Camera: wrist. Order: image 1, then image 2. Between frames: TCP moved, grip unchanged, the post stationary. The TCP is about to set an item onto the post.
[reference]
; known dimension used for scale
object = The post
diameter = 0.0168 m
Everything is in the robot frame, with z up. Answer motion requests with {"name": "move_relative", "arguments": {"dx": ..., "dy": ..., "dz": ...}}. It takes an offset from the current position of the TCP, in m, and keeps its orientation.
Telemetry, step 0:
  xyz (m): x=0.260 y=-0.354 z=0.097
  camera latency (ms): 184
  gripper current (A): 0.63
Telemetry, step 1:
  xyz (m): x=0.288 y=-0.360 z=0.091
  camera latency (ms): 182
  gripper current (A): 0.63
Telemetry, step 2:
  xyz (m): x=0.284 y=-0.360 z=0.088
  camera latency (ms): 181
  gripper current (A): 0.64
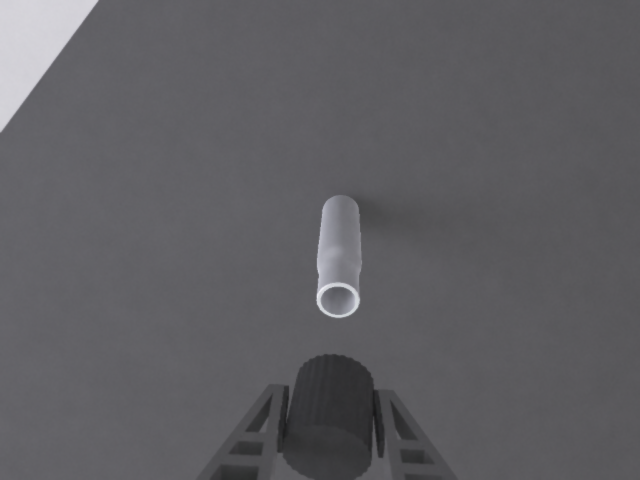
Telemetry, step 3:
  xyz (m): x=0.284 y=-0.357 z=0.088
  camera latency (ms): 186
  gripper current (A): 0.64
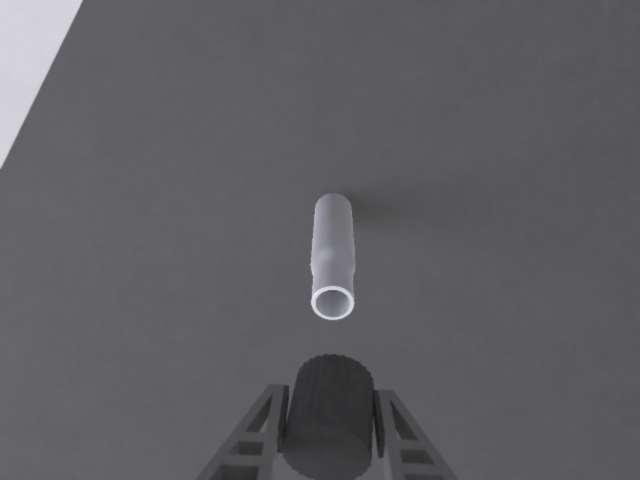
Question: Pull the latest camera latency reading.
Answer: 186 ms

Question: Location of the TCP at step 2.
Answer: x=0.284 y=-0.360 z=0.088
